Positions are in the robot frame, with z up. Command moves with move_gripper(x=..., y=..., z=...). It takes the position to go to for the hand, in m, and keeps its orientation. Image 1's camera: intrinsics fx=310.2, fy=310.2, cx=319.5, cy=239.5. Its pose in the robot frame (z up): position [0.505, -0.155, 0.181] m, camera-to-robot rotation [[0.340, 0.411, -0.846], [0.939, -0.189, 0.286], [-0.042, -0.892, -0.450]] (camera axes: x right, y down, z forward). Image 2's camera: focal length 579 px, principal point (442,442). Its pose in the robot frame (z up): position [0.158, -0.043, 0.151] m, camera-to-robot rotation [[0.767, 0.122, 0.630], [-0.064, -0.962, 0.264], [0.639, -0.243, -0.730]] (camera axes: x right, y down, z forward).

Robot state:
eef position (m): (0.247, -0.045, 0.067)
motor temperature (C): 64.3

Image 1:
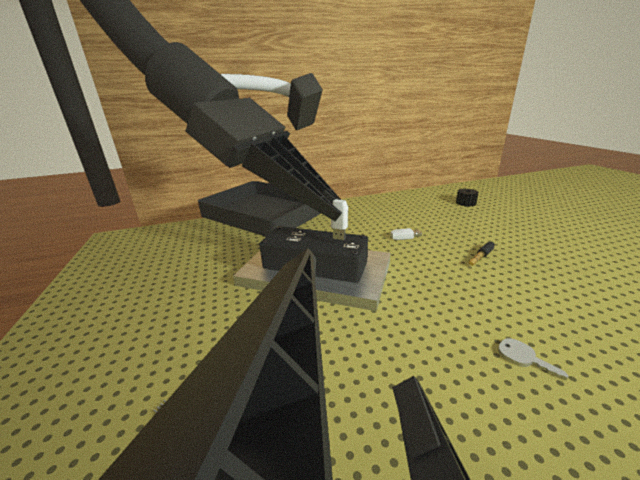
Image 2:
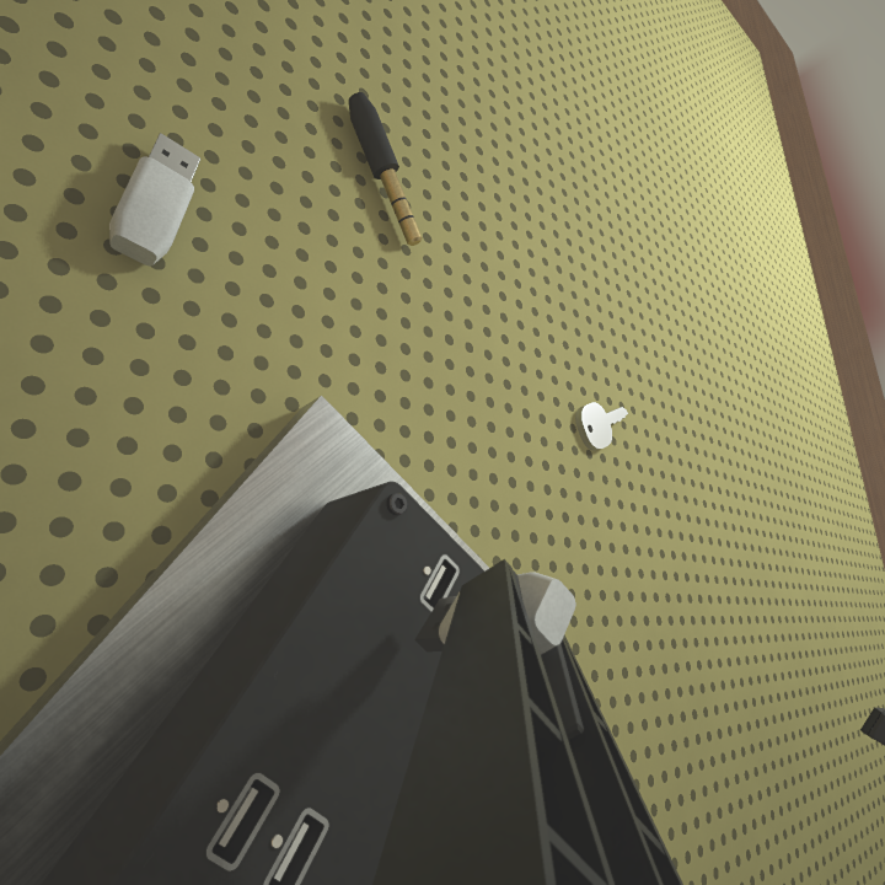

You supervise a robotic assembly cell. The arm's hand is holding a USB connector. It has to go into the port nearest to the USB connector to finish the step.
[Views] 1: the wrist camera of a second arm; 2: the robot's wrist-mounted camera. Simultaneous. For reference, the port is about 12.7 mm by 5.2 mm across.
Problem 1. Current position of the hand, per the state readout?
(0.247, -0.045, 0.067)
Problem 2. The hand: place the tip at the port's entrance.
move_gripper(x=0.255, y=-0.036, z=0.060)
